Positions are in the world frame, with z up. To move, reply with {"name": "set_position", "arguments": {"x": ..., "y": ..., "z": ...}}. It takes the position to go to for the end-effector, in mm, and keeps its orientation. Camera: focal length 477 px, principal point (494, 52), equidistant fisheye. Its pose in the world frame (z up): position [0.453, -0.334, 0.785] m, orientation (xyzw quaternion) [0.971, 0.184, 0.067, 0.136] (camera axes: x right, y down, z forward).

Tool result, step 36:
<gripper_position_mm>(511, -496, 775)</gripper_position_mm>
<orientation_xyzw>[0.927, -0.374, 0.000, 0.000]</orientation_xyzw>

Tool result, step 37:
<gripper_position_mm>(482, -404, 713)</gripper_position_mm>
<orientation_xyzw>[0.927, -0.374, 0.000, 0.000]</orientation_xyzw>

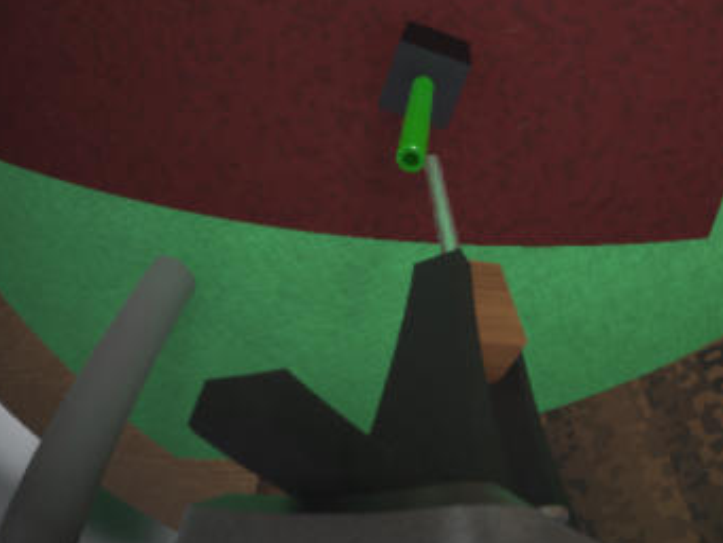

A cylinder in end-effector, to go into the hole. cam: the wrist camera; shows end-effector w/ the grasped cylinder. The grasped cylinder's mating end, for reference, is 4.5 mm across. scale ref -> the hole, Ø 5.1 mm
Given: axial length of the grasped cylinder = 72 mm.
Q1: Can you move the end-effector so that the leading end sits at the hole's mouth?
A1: {"name": "set_position", "arguments": {"x": 477, "y": -409, "z": 709}}
